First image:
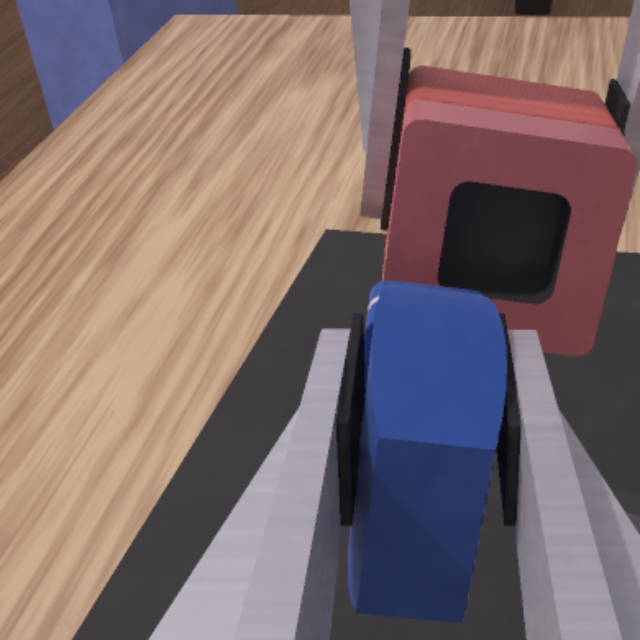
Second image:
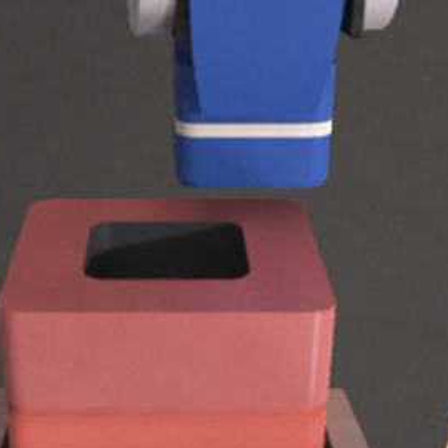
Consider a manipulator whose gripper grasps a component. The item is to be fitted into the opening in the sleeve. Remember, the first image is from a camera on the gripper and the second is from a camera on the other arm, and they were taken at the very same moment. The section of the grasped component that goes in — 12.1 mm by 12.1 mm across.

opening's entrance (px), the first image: [503, 244]
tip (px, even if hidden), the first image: [424, 336]
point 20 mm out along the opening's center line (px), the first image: [517, 333]
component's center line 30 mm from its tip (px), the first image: [422, 512]
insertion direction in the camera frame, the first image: [-0.01, -0.46, 0.89]
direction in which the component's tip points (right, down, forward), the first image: [-0.01, -0.46, 0.89]
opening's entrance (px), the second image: [166, 248]
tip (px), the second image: [246, 166]
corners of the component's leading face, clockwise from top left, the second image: [176, 147], [306, 146], [325, 187], [179, 188]
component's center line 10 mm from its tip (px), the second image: [251, 41]
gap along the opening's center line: 3.5 mm
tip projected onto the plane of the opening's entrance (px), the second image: [245, 206]
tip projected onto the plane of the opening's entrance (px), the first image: [424, 321]

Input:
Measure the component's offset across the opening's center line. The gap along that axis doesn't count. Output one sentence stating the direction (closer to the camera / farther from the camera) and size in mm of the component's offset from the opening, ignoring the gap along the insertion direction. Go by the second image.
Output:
The component is 10.0 mm farther from the camera.

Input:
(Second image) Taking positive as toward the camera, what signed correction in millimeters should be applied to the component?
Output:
+10.0 mm

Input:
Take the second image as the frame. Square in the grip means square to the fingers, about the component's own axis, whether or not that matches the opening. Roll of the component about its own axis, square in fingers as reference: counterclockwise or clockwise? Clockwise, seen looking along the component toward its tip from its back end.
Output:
clockwise

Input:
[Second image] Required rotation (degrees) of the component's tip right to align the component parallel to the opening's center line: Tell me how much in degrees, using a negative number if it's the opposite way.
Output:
0

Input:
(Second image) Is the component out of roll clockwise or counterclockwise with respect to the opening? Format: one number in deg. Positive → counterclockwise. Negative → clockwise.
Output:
1

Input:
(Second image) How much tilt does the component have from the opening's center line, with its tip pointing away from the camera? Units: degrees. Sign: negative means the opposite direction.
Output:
0
